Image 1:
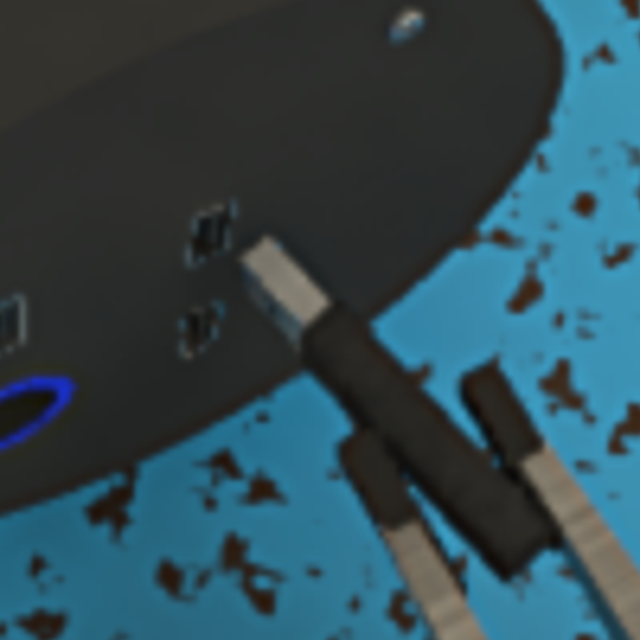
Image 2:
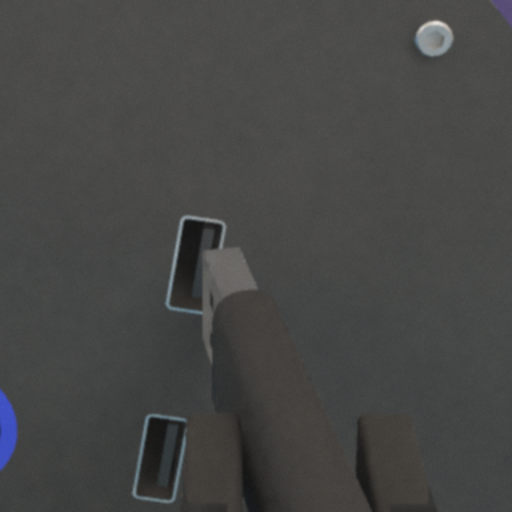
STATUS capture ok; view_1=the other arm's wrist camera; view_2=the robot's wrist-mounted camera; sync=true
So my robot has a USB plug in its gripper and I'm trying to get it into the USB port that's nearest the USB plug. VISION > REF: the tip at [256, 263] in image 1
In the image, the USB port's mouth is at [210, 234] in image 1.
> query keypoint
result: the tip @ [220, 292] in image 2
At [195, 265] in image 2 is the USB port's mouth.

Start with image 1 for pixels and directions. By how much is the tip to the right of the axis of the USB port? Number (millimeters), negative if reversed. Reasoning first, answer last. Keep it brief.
Tip at [256, 263], USB port at [210, 234]
Gap along the axis ≈ 6.2 mm
Pushed straight in, it lands at [233, 222]
Its miss has a component of 25.3 px to the right
Scale that way ≈ 8.1 px/mm
Offset = 25.3 / 8.1 = 3.1 mm
Answer: +3.1

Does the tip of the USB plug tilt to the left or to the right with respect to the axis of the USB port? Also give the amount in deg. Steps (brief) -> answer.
Tip at [256, 263]
30 mm back along its center line: [419, 439]
If it were straight, that would be at [375, 467]
The difference has a component of 52.6 px to the right
At about 8.42 px/mm, that's 52.6 / 8.42 = 6.2 mm
Its back end leans asin(6.2 / 30) = 12° that way, so its tip points to the left
Answer: Left, 12°

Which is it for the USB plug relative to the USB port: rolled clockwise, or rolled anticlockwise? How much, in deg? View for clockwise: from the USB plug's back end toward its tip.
Anticlockwise, 9°
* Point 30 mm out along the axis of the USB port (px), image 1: [327, 436]
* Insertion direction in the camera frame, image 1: [-0.44, -0.80, 0.42]
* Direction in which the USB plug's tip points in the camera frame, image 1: [-0.62, -0.69, 0.37]
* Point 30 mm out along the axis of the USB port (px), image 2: [187, 415]
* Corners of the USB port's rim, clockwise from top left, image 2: [183, 217], [223, 223], [207, 312], [168, 306]
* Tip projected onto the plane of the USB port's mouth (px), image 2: [221, 266]
